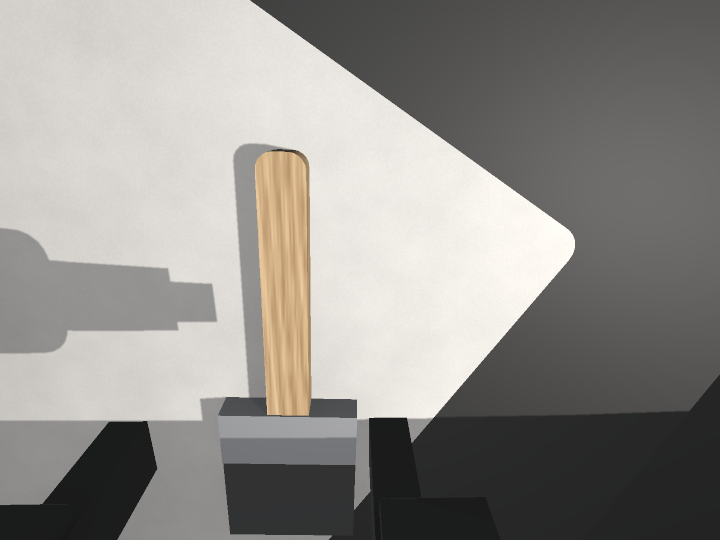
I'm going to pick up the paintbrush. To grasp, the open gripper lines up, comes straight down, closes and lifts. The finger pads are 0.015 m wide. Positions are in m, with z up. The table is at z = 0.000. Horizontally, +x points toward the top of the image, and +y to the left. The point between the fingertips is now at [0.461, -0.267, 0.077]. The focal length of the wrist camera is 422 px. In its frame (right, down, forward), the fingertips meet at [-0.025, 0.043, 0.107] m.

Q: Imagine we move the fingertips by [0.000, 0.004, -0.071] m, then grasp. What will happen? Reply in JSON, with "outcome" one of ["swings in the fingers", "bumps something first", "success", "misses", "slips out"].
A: {"outcome": "success"}

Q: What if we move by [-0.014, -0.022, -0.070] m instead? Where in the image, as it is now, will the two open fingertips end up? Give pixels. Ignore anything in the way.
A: [287, 348] and [415, 346]

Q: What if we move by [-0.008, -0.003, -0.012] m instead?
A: [187, 433] and [376, 430]

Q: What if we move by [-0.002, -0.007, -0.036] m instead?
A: [225, 368] and [386, 365]

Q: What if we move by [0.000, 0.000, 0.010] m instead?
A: [135, 473] and [370, 469]
